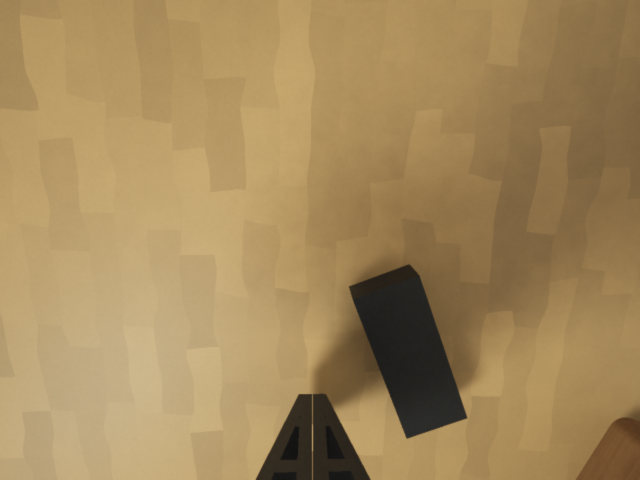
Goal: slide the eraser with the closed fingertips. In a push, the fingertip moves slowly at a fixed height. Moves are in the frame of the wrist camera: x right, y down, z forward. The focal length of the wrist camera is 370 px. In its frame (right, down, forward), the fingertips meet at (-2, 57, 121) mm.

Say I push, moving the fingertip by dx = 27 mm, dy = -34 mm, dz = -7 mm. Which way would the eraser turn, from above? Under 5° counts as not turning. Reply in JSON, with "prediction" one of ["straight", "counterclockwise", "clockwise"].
{"prediction": "clockwise"}
